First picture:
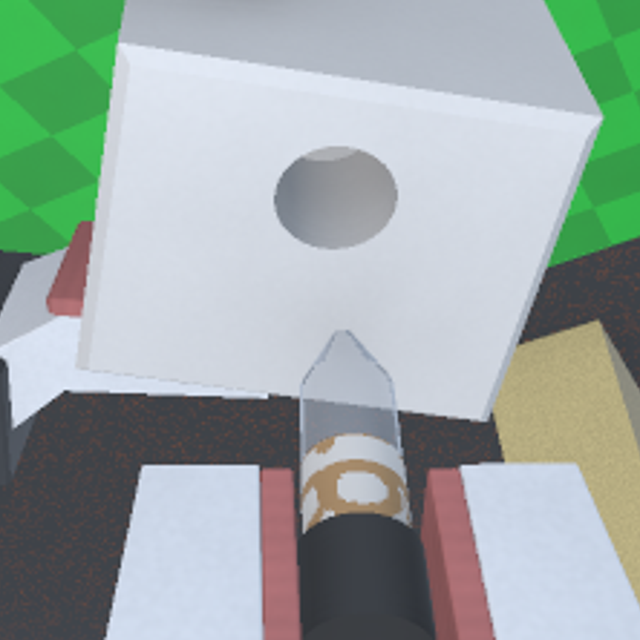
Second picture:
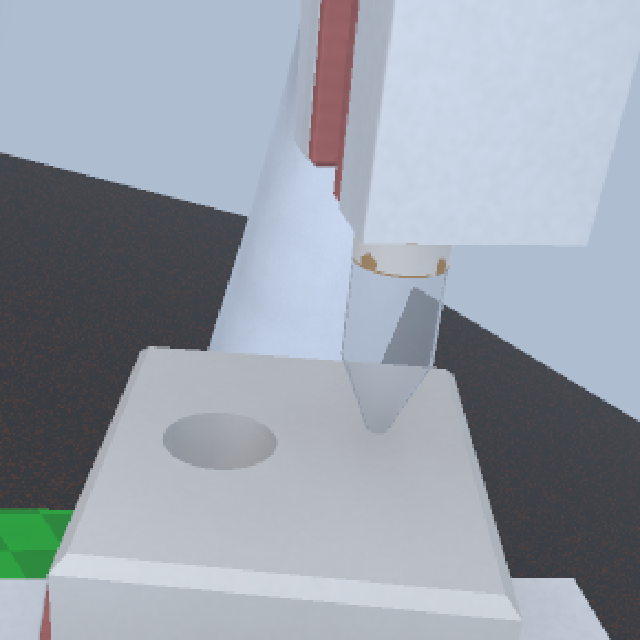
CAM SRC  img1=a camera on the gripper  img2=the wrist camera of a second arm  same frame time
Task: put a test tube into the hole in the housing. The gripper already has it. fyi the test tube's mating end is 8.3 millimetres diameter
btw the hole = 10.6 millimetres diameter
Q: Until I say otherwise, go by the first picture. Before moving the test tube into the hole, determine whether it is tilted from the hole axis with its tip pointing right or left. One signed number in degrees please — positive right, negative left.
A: 1

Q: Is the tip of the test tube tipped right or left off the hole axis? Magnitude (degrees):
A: Right, 1 deg

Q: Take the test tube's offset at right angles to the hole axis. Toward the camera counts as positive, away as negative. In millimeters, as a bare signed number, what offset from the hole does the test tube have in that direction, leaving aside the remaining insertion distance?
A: -15

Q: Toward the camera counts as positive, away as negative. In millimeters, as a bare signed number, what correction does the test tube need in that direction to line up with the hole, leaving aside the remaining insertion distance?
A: 15

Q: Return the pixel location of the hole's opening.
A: [335, 199]

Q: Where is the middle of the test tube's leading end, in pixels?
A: [342, 338]

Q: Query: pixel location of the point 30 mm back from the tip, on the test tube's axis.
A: [362, 602]

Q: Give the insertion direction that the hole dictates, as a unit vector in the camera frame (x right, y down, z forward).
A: [0.00, -0.54, 0.84]

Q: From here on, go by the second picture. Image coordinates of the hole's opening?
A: [219, 439]

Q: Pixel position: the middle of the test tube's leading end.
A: [377, 427]

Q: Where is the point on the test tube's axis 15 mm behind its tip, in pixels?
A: [397, 280]

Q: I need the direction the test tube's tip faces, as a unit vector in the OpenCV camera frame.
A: [-0.03, 0.88, 0.48]

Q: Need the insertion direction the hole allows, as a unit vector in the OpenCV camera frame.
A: [-0.03, 0.89, 0.45]

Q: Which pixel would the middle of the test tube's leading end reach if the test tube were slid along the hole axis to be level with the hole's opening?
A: [376, 432]

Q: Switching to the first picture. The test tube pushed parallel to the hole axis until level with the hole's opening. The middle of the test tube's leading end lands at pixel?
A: [342, 334]

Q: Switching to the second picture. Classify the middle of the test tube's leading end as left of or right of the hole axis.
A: Right
